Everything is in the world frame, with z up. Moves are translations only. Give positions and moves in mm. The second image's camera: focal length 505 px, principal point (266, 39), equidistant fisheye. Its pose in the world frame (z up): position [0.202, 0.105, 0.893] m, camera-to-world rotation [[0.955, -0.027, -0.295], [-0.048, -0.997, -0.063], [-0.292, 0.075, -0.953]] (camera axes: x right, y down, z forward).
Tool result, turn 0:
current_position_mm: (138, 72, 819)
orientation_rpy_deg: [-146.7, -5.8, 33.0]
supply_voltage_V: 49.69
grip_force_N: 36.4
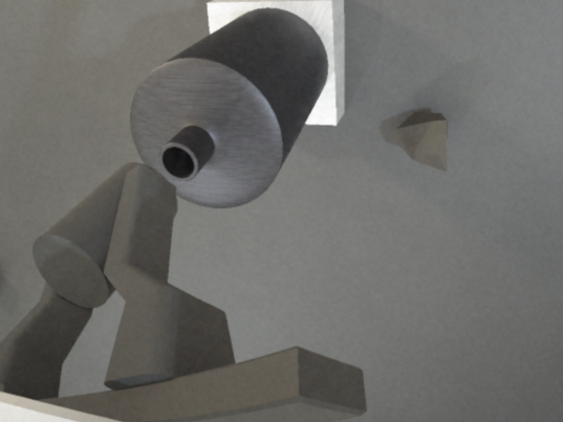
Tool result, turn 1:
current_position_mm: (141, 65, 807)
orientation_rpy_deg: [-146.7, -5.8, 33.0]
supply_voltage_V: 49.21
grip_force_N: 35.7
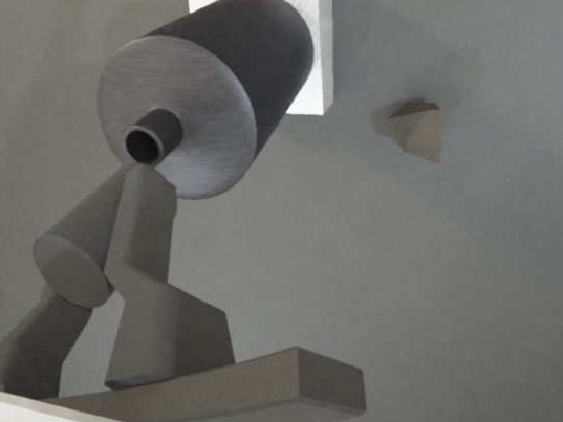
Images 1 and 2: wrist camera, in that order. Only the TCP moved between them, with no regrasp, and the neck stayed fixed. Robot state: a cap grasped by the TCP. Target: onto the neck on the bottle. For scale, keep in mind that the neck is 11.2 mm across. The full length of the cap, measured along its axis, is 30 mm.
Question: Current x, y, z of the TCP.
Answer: (141, 65, 807)

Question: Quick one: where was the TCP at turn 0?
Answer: (138, 72, 819)
